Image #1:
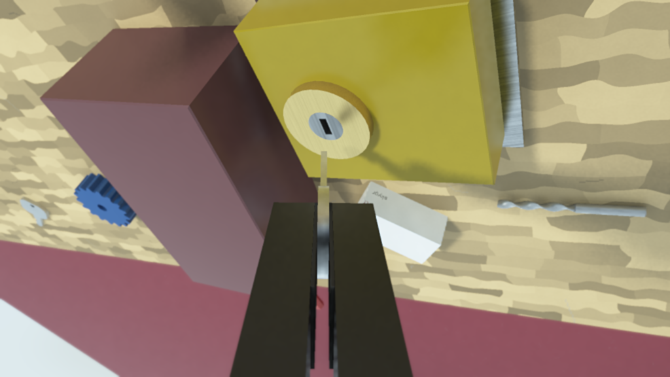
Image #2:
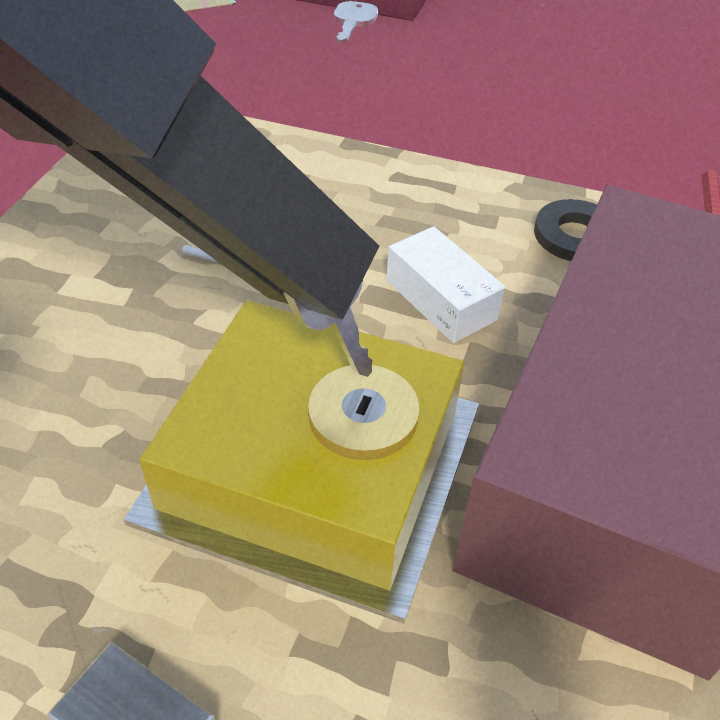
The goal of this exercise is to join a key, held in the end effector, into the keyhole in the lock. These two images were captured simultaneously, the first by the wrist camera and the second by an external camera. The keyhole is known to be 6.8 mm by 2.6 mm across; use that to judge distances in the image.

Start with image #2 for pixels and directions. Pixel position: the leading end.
(367, 373)
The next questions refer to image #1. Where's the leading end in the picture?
(323, 153)
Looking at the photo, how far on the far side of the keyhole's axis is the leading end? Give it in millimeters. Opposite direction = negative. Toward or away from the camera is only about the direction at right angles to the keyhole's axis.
2.9
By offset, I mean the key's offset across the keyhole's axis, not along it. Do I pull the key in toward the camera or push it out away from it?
Pull it in toward the camera, 2.9 mm.
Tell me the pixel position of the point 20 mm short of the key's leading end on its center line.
(323, 197)
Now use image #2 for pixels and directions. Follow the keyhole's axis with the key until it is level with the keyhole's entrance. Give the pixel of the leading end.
(366, 393)
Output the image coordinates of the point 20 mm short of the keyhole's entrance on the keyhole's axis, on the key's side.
(366, 355)
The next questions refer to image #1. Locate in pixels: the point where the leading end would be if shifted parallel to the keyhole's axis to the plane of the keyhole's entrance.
(332, 136)
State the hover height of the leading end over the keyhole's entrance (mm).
8.1 mm
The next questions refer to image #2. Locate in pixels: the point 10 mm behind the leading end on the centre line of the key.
(355, 346)
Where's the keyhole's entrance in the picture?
(363, 405)
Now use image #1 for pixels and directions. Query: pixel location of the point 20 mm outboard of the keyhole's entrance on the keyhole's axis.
(303, 170)
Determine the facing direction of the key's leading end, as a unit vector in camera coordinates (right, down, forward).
[-0.01, -0.70, 0.71]
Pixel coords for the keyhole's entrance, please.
(325, 126)
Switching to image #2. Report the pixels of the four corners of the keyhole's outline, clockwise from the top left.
(363, 395), (372, 397), (364, 415), (355, 413)
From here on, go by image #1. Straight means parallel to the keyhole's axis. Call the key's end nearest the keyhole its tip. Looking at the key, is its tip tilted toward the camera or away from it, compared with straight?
away
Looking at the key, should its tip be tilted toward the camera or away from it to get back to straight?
toward
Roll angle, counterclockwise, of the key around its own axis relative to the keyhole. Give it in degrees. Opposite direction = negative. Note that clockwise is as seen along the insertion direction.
-19
